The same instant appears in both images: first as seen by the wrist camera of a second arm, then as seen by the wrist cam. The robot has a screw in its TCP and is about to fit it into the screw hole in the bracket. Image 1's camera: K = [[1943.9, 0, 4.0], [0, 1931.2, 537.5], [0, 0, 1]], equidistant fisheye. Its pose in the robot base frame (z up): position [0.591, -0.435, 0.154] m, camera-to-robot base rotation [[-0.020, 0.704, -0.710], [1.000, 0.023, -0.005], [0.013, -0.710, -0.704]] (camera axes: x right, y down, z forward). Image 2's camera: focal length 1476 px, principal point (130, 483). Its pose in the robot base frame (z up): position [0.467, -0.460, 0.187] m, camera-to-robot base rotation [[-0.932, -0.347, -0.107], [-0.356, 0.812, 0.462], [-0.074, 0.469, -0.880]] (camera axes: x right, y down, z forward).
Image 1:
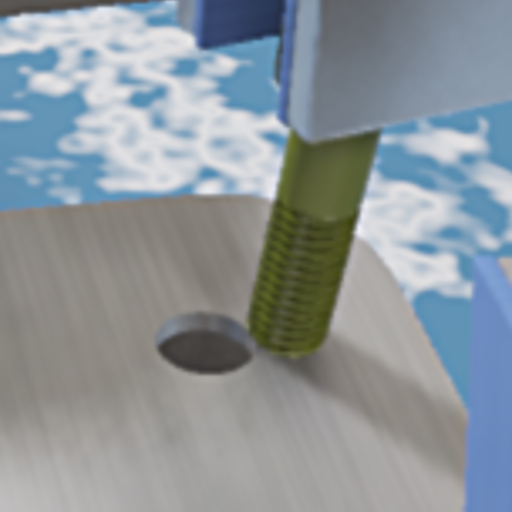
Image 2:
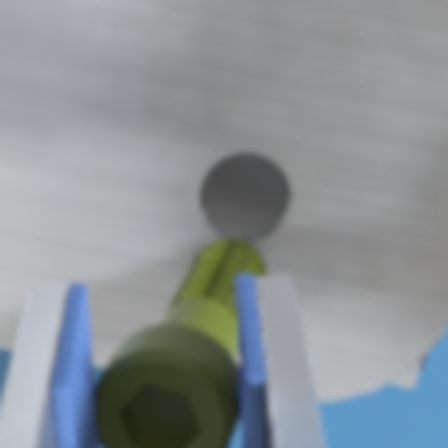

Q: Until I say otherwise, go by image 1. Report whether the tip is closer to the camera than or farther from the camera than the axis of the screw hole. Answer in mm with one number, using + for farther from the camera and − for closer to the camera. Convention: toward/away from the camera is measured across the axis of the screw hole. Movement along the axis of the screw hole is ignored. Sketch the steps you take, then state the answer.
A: Image 1: tip at (286, 328), screw hole at (205, 342)
Image 2: tip at (230, 272), screw hole at (245, 197)
Let g be the gap along the axis, d the offset away from image 1's camera, and s the offset to the right in image 1
s ≈ 7.3 mm
In image 1 it looks 2.1 mm out along the axis: 0.78 g + 0.62 d - 0.02 s = 2.1
In image 2 it looks -1.4 mm across the axis (right is positive): 0.86 d - 0.51 s = -1.4
Solving: g = 0.7 mm, d = 2.7 mm
Answer: 2.7

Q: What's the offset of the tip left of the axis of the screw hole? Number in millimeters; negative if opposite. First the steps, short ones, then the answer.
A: Tip at (286, 328), screw hole at (205, 342)
Gap along the axis ≈ 0.7 mm
Pushed straight in, it lands at (285, 334)
Its miss has a component of 78.8 px right
Scale that way ≈ 10.73 px/mm
Offset = 78.8 / 10.73 = 7.3 mm
Answer: -7.3

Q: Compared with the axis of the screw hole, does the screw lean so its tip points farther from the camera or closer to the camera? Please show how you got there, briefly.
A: If it were straight, the screw would be seen about 52° from end-on
It's seen about 45° from end-on
Its rear end leans 52 - 45 = 7° closer to the camera, so its tip points farther from the camera
Answer: Farther
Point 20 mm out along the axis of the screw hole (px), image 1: (223, 164)
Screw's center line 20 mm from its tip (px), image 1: (325, 170)
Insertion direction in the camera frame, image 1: [-0.01, 0.71, 0.70]
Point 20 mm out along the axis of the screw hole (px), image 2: (244, 264)
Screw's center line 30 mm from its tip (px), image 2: (174, 389)
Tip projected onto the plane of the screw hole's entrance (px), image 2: (230, 270)

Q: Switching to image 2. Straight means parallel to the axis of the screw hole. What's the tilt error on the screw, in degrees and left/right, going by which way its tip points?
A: 8° right

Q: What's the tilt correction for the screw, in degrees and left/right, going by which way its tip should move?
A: 8° left
